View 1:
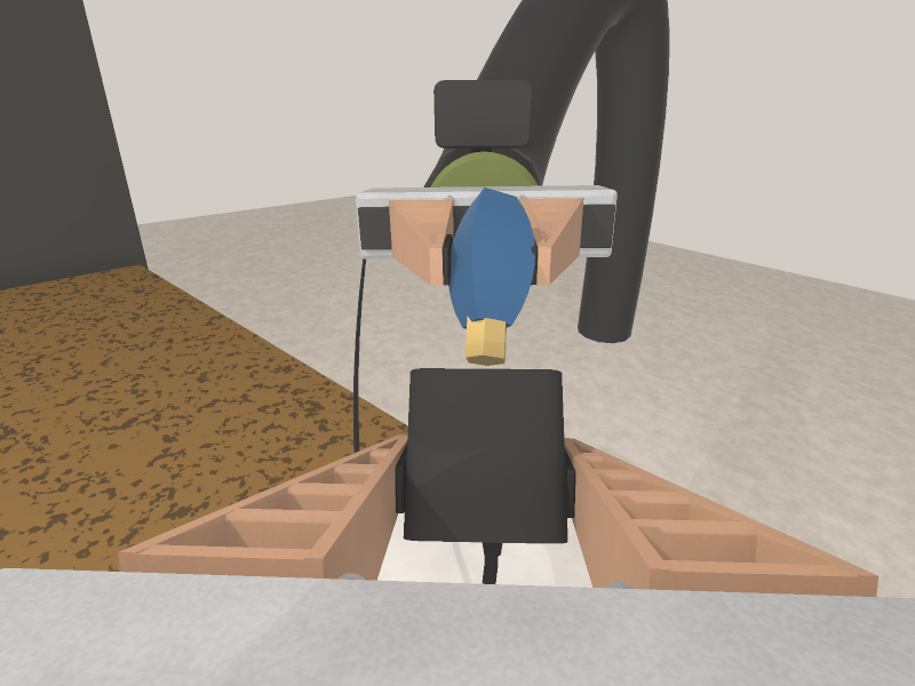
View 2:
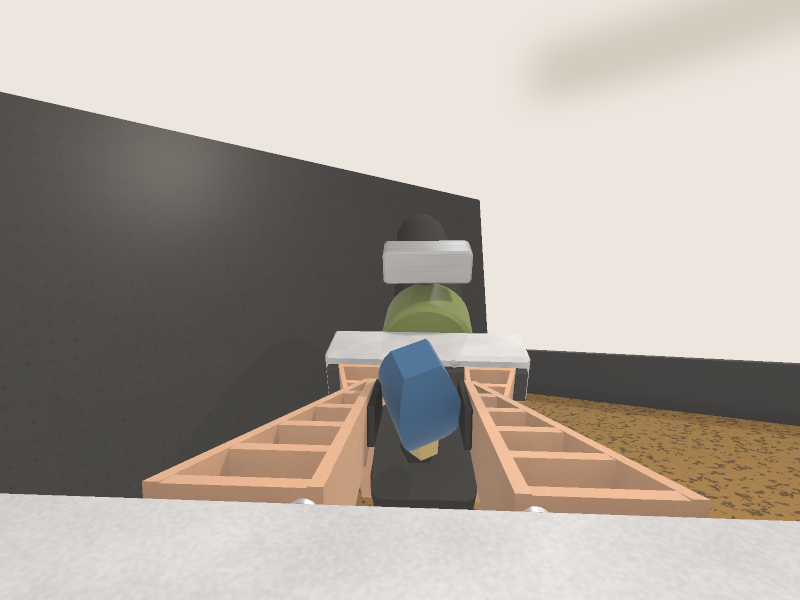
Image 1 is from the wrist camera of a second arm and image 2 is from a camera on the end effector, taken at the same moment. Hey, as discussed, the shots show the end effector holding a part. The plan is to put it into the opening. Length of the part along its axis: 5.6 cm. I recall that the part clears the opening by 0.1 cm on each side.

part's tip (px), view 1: (485, 360)
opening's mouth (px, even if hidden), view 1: (492, 380)
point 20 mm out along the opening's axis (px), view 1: (492, 316)
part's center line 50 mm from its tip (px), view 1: (492, 216)
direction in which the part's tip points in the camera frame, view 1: [-0.06, 0.96, -0.29]
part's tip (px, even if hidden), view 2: (423, 444)
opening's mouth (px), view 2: (418, 445)
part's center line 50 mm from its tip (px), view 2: (416, 370)
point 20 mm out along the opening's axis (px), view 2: (418, 419)
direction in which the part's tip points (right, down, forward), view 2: [0.07, 0.70, 0.71]
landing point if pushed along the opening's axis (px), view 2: (423, 452)
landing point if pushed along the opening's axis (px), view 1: (485, 382)
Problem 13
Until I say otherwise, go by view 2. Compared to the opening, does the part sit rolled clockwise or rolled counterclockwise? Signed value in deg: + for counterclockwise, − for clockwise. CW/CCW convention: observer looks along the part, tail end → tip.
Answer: 23.7
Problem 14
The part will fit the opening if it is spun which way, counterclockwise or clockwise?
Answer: clockwise
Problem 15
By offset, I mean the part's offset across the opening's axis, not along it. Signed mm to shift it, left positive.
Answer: 2.0 mm
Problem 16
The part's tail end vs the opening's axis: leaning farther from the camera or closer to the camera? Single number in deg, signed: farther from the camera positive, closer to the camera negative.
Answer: -2.8
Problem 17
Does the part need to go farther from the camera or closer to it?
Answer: Farther from the camera, by 2.9 mm.
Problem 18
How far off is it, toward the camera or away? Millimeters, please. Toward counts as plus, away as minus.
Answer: +2.9 mm
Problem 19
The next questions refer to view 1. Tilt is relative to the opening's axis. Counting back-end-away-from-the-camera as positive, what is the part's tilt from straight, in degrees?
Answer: 2.9 degrees
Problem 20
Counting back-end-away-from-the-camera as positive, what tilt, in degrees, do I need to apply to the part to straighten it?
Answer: -2.9 degrees
